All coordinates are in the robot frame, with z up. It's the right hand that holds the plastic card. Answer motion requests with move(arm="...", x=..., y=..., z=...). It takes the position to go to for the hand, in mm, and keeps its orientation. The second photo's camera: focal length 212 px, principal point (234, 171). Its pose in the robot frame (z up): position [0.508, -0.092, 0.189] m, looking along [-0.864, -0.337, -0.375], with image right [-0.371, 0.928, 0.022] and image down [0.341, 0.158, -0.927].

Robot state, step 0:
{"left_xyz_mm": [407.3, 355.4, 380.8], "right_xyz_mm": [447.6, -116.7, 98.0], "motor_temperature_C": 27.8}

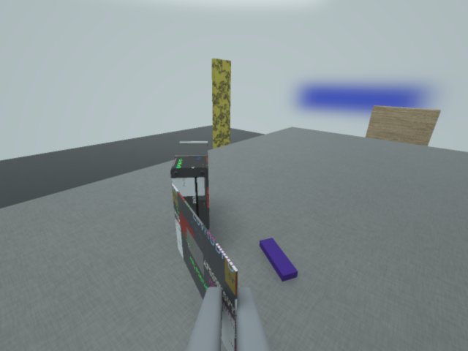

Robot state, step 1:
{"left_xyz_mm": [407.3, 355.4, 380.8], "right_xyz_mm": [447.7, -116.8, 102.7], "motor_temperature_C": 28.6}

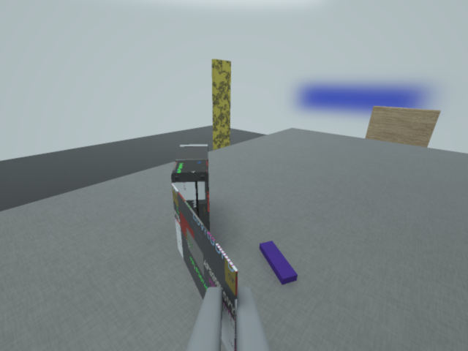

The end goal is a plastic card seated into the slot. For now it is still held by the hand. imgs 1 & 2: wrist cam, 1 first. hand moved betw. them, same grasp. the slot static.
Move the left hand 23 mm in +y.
move(arm="left", x=407.3, y=378.4, z=380.8)
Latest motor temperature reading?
28.6 C
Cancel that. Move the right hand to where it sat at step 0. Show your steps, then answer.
Now at [447.7, -116.8, 102.7]
Move by [-0.1, 0.1, -4.7]
x: 447.7 - 0.1 = 447.6
y: -116.8 + 0.1 = -116.7
z: 102.7 - 4.7 = 98.0
So: move(arm="right", x=447.6, y=-116.7, z=98.0)
